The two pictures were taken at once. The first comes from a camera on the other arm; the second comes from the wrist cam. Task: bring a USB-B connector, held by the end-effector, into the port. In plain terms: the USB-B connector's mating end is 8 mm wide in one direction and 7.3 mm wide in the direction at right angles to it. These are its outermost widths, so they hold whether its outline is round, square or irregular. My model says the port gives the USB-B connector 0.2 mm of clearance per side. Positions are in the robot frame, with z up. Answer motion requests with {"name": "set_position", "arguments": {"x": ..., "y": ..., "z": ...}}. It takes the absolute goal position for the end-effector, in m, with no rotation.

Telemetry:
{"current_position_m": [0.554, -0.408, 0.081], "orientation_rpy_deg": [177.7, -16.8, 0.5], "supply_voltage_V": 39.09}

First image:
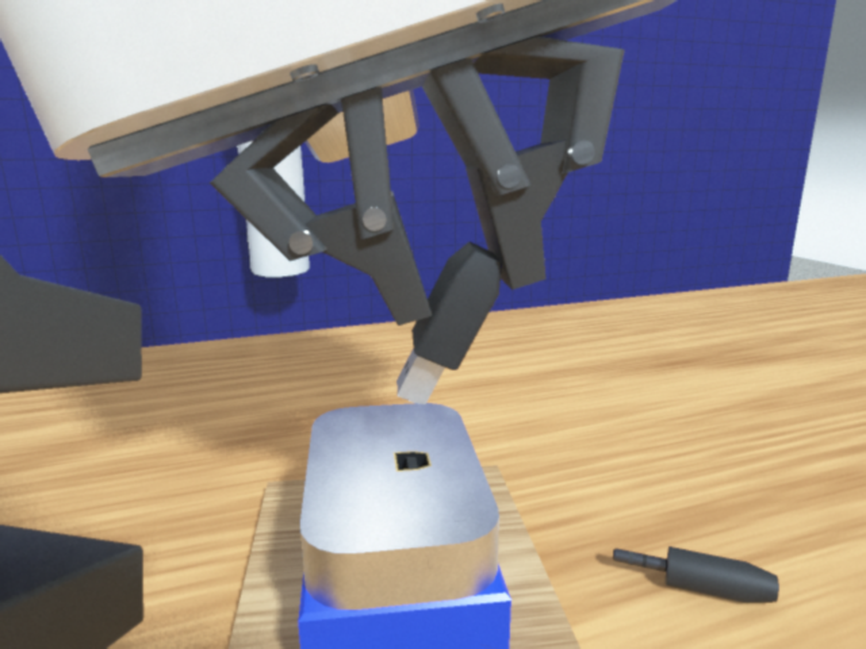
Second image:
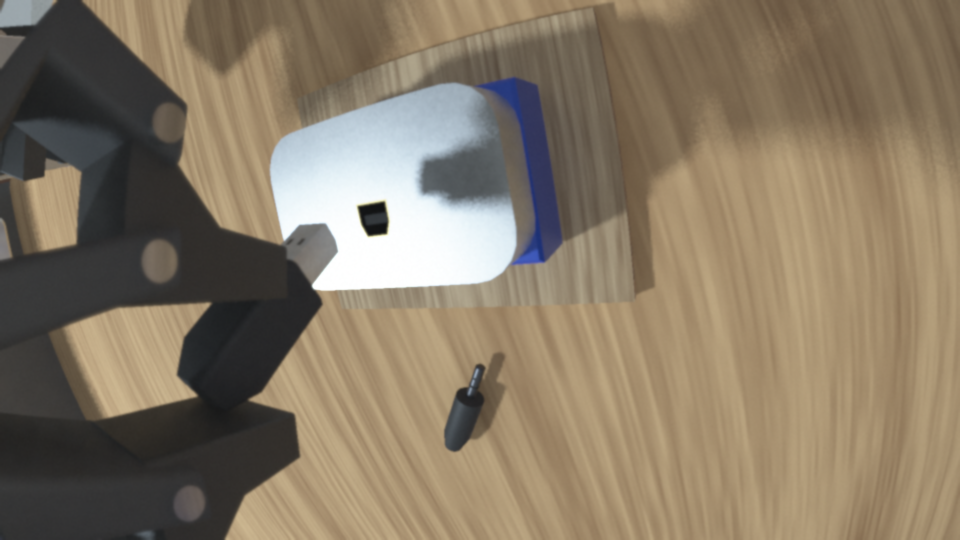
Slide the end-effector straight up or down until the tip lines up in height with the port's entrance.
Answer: {"name": "set_position", "arguments": {"x": 0.554, "y": -0.408, "z": 0.063}}
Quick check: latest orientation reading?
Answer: [177.7, -16.8, 0.5]
